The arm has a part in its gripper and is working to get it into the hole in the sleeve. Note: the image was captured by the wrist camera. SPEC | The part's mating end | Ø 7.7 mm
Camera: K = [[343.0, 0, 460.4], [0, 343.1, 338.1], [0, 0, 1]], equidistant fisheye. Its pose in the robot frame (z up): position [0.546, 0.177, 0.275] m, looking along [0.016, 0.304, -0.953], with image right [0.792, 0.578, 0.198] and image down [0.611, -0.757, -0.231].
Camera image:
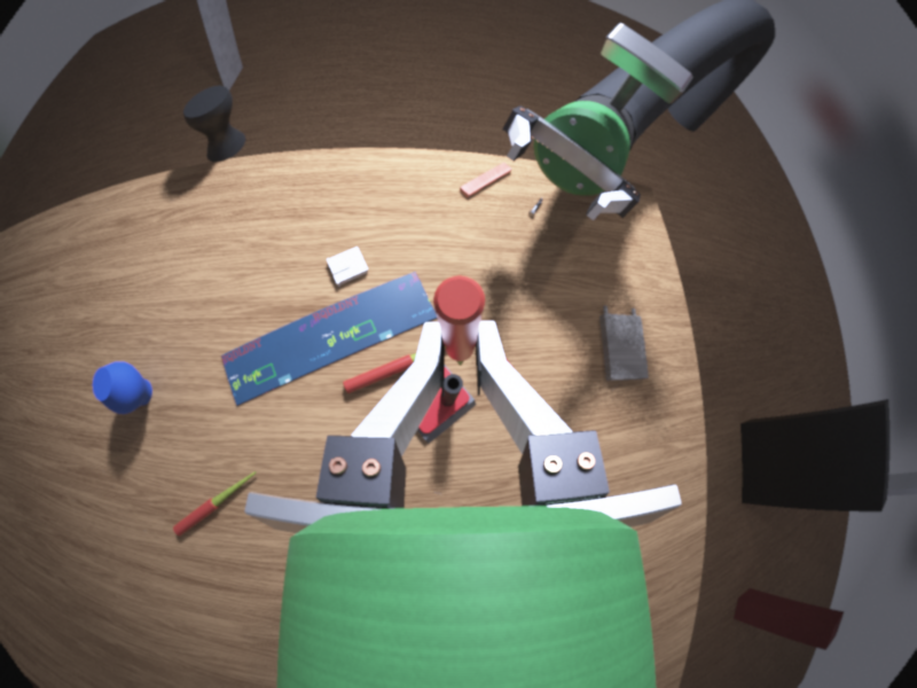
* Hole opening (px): [453, 383]
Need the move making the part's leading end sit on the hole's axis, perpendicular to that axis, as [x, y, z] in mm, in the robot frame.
[0.0, 0.1, 0.0]
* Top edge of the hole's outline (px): [453, 377]
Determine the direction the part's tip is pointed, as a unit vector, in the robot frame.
[0.13, 0.15, -0.98]
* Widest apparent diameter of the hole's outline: 13 px
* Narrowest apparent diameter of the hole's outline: 12 px
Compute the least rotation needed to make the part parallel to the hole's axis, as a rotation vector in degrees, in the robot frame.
[-11, -1, -2]
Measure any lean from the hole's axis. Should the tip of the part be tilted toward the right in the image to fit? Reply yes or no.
no
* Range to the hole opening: 21.8 cm
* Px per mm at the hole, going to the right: 1.6
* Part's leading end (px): [460, 364]
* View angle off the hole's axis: 13.6°
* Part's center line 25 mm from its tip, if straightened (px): [466, 348]
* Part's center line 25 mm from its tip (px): [460, 357]
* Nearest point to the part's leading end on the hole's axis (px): [460, 364]
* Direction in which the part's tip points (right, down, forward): [0.00, 0.19, 0.98]
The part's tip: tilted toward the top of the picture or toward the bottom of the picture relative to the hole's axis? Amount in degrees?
9.3° up
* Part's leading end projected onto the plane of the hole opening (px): [453, 383]
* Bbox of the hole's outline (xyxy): [446, 377, 459, 389]
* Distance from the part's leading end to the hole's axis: 0.1 mm
